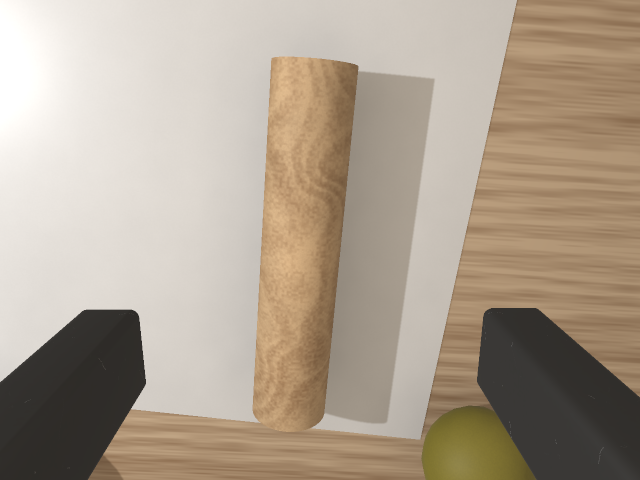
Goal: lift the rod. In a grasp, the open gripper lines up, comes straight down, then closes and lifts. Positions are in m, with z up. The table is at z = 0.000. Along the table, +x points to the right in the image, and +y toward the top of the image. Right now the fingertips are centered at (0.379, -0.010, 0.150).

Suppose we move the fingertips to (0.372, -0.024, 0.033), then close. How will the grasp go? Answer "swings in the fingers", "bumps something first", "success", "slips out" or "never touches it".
slips out

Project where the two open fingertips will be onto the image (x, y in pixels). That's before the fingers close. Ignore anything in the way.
(219, 253) and (377, 253)

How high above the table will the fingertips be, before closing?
0.033 m
